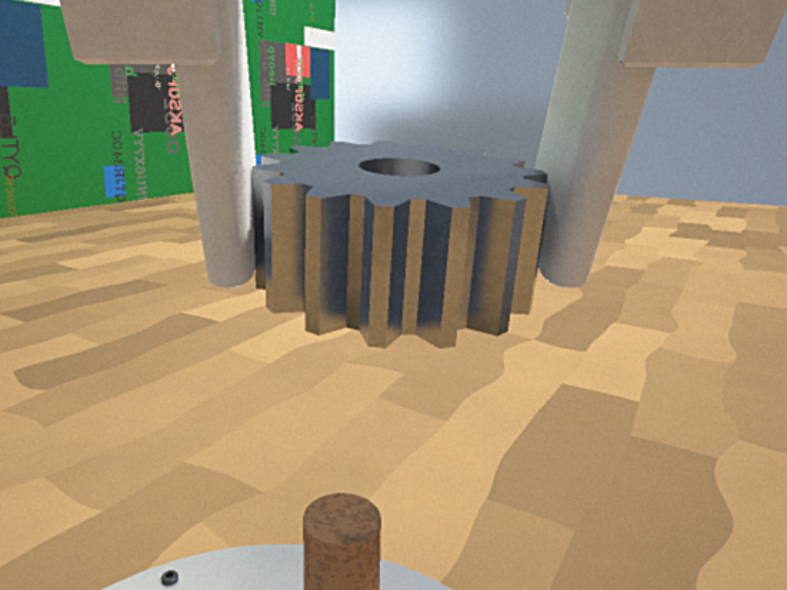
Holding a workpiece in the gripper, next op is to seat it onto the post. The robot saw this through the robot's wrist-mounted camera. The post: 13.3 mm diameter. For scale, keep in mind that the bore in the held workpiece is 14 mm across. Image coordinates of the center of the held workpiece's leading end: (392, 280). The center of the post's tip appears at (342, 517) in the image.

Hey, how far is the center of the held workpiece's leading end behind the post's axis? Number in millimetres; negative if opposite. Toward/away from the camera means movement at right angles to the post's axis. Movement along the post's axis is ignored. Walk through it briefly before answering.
Leading end at (392, 280), post at (342, 517)
Gap along the axis ≈ 37.3 mm
Pushed straight on, it lands at (387, 465)
Its miss has a component of 53.1 px away from the viewer
Scale that way ≈ 3.36 px/mm
Offset = 53.1 / 3.36 = 15.8 mm
Final answer: 15.8
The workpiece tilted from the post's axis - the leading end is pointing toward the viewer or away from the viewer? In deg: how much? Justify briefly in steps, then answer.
If it were straight, the workpiece would be seen about 74° from end-on
It's seen about 67° from end-on
Its upper end leans 74 - 67 = 7° toward the viewer, so its leading end points away from the viewer
Final answer: Away, 7°
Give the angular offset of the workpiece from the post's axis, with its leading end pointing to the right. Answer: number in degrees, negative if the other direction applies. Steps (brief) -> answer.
Leading end at (392, 280)
20 mm back along its center line: (398, 172)
If it were straight, that would be at (394, 169)
The difference has a component of 3.3 px to the right
At about 5.84 px/mm, that's 3.3 / 5.84 = 0.6 mm
Its upper end leans asin(0.6 / 20) = 2° that way, so its leading end points to the left
Final answer: -2
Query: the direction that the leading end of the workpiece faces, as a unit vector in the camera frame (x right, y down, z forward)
[-0.03, 0.94, 0.35]
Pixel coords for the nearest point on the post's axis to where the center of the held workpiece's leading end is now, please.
(343, 307)
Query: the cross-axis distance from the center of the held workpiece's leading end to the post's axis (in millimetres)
17.8 mm
